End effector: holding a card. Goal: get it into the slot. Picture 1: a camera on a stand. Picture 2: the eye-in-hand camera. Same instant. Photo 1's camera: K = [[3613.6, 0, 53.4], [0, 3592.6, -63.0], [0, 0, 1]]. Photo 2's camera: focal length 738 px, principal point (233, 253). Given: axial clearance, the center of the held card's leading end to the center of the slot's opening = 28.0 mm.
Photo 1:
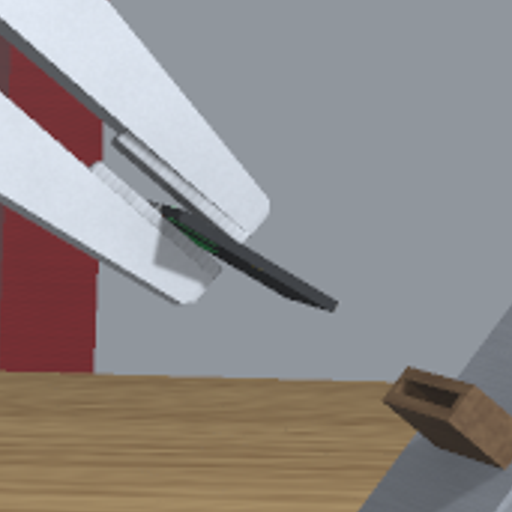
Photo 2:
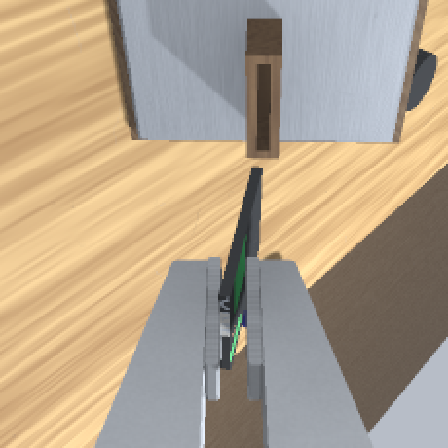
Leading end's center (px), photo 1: (312, 300)
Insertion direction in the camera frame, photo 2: [0.04, -0.77, 0.64]
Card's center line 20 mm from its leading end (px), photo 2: (237, 283)

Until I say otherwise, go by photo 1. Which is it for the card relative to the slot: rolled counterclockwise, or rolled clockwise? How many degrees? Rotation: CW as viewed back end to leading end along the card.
1° clockwise
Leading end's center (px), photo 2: (256, 208)
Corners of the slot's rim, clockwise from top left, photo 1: (404, 377), (461, 394), (450, 408), (394, 391)
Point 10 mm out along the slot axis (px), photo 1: (385, 357)
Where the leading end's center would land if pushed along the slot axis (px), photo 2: (258, 119)

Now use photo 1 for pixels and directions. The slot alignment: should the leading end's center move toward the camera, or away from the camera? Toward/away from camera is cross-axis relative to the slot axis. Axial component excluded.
Away

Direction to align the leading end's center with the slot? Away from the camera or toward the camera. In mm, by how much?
3 mm away

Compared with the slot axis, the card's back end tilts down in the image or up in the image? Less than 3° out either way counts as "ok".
Down

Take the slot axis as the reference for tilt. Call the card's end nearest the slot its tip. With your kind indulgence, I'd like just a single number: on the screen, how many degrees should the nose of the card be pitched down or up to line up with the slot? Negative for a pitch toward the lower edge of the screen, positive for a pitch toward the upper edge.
-9°
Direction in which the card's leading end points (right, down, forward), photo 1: [0.83, 0.51, 0.24]
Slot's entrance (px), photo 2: (263, 110)
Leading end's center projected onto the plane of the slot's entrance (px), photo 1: (429, 399)
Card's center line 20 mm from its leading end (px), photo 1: (217, 243)
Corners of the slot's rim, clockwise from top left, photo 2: (256, 64), (271, 64), (269, 151), (256, 151)
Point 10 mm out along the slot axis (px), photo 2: (262, 139)
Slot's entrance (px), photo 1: (427, 392)
